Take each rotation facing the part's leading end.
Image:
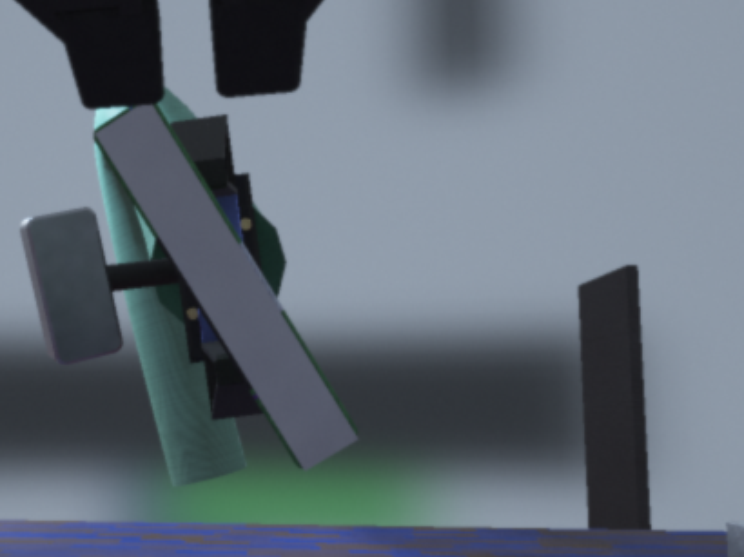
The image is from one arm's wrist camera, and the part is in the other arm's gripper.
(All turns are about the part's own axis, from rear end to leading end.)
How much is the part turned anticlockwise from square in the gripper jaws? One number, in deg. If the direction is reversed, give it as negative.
24
